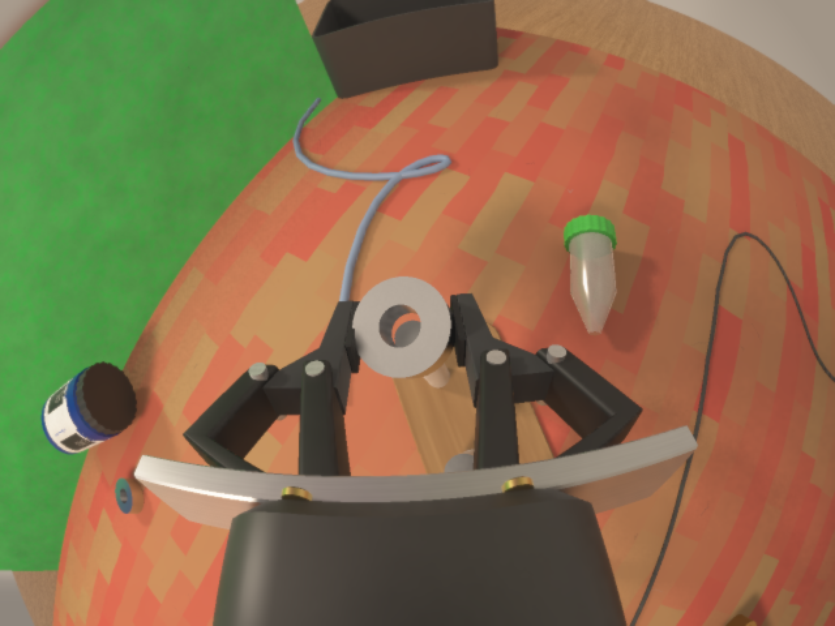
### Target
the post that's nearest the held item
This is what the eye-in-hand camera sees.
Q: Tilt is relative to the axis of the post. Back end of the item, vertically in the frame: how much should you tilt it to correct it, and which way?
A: 9°, up
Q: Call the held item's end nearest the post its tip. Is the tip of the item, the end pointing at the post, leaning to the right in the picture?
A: Yes
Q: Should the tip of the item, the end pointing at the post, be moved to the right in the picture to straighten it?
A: No
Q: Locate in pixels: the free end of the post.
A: x=411, y=337
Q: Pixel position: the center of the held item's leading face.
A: x=410, y=332
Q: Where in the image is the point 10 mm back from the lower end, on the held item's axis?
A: x=400, y=326
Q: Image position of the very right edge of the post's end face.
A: x=429, y=336
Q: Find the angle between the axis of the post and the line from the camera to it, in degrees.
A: 22
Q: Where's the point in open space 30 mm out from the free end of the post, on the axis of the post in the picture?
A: x=384, y=296
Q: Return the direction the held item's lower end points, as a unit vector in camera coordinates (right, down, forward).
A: [0.22, 0.22, 0.95]
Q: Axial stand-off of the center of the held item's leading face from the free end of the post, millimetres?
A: 4.6 mm
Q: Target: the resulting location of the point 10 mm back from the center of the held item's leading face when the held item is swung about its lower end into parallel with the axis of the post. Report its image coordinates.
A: x=402, y=320
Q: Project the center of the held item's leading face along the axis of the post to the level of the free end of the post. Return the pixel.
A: x=413, y=337
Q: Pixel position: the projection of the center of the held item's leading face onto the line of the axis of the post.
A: x=408, y=332
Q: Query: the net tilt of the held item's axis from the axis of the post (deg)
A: 10
